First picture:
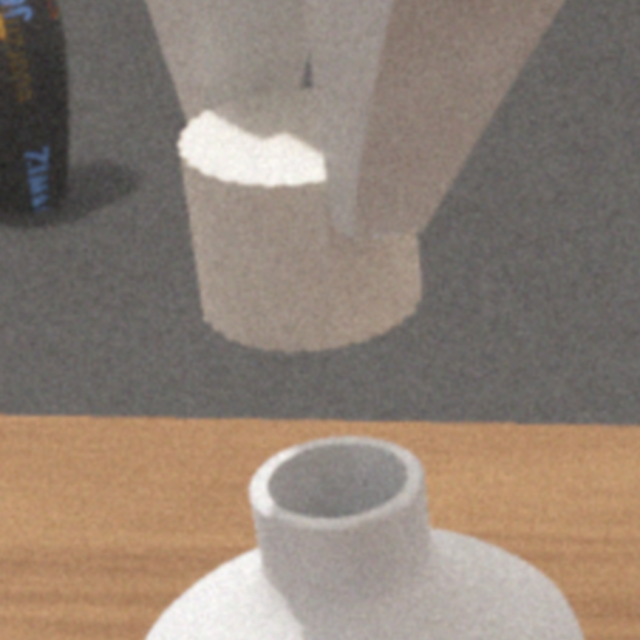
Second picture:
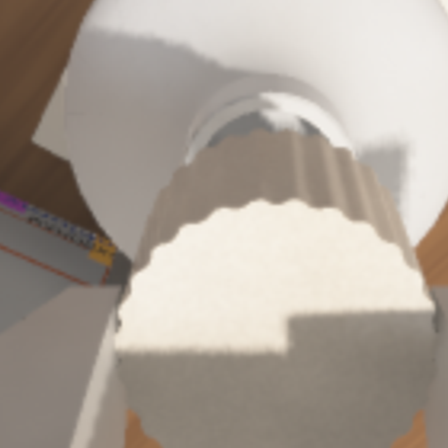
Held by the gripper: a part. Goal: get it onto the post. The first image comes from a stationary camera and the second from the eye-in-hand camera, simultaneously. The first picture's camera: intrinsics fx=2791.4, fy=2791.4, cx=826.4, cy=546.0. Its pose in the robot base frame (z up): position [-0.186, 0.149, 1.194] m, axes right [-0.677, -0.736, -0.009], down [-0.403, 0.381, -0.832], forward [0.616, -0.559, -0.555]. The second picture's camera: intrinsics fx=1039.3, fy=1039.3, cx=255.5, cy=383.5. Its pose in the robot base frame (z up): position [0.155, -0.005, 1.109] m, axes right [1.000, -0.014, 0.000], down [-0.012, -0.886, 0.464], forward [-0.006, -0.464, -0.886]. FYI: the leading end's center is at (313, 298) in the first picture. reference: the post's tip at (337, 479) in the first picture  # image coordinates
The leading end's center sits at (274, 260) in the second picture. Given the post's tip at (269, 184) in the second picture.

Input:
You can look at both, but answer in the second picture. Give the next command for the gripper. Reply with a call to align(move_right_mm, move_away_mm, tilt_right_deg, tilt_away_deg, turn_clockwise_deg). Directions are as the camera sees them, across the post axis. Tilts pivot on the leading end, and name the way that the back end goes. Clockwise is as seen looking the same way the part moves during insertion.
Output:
align(-0.3, 0.1, 0, 0, 0)
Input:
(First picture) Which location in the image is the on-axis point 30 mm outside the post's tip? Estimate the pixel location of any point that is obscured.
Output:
(317, 319)
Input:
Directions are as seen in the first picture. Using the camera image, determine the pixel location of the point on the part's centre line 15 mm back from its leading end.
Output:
(302, 212)
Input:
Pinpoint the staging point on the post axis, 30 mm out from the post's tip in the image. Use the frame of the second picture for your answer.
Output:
(271, 250)
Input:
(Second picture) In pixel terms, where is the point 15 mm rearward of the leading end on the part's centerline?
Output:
(275, 306)
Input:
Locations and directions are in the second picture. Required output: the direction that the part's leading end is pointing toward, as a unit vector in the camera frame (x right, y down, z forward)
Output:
[0.01, -0.46, 0.89]
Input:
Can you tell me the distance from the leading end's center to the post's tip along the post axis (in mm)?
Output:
34
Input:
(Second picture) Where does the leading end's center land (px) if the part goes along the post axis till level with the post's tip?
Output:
(270, 183)
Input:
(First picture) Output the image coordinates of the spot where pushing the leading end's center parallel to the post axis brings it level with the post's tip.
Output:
(335, 479)
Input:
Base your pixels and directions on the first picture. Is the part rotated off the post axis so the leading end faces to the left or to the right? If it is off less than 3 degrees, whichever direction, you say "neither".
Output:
neither
